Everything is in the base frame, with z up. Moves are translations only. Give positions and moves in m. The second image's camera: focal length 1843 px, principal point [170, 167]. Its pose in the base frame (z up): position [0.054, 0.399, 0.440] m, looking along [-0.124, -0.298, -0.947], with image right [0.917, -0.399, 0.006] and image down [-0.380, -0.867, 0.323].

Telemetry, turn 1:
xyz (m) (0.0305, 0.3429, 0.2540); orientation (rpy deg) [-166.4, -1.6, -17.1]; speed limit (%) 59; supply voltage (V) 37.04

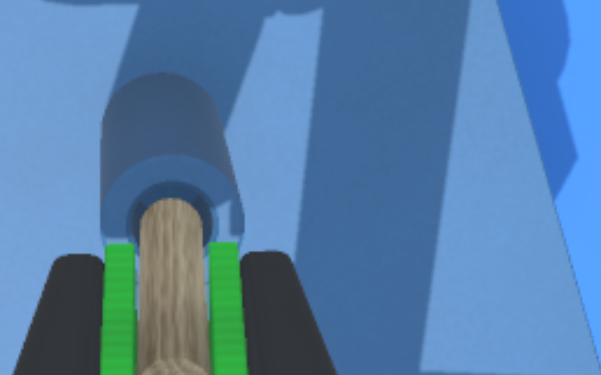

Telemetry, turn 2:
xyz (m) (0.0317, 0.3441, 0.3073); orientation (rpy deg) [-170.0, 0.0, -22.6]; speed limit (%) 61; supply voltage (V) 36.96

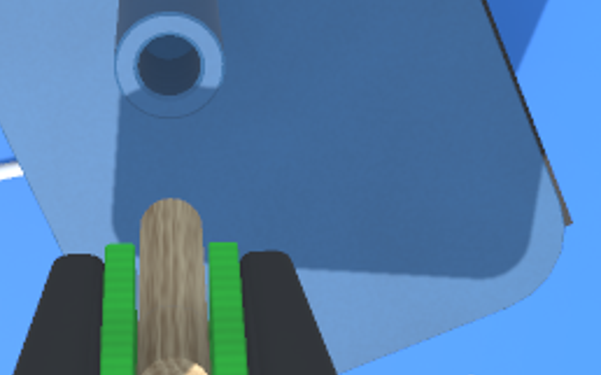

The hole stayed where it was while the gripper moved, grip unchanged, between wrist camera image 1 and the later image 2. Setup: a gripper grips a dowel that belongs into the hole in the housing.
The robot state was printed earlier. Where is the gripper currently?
(0.0317, 0.3441, 0.3073)
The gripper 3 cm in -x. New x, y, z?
(0.0017, 0.3441, 0.3073)
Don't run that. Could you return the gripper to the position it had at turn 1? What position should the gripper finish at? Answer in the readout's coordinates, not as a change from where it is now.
(0.0305, 0.3429, 0.2540)
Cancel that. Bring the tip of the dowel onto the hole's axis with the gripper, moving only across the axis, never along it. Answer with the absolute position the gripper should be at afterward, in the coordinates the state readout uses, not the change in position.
(0.0318, 0.3441, 0.3073)
